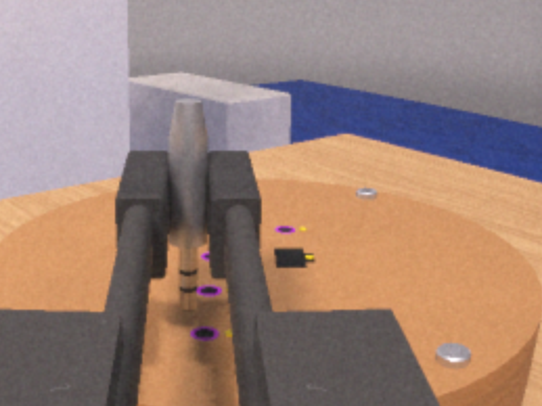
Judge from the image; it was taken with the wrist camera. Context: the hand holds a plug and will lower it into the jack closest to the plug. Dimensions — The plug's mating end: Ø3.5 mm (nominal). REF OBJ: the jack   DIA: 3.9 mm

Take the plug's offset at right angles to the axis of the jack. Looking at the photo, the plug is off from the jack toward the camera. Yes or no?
No

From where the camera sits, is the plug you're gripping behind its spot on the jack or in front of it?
Behind

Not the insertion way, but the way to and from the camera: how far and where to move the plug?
3.7 mm closer to the camera

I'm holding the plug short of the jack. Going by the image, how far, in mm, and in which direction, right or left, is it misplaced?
3.3 mm, left

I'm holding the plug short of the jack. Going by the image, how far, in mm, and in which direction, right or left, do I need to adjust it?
3.3 mm, right

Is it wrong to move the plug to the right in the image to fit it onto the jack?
No
